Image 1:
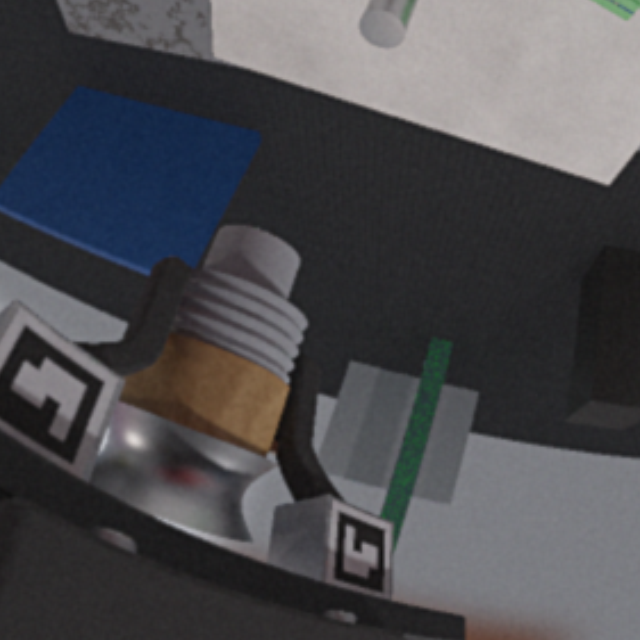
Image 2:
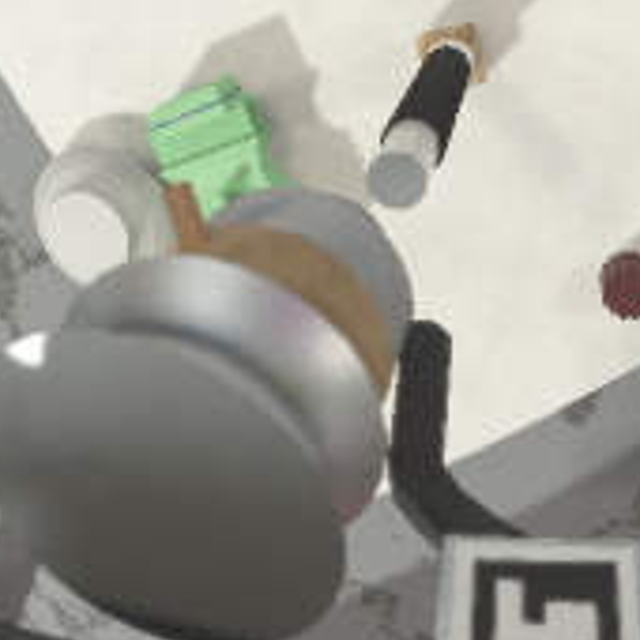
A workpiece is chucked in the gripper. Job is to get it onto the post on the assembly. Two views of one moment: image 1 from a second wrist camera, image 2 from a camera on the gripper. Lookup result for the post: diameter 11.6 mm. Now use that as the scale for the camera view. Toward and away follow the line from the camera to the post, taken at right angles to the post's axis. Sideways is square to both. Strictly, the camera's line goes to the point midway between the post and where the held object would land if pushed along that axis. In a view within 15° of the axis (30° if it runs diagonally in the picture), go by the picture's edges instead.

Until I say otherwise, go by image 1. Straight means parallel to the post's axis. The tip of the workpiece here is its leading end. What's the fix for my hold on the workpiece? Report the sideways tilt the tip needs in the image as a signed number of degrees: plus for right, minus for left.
3.4°
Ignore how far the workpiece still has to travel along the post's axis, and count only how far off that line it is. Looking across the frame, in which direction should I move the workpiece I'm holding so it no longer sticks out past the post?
To the right.
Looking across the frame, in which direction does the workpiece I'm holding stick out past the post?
To the left.
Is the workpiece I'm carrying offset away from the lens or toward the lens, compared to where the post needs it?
It's offset away from the lens.
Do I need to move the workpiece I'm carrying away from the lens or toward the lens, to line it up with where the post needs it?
I need to move it toward the lens.
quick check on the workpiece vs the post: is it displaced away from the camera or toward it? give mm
away from the camera, 9.7 mm
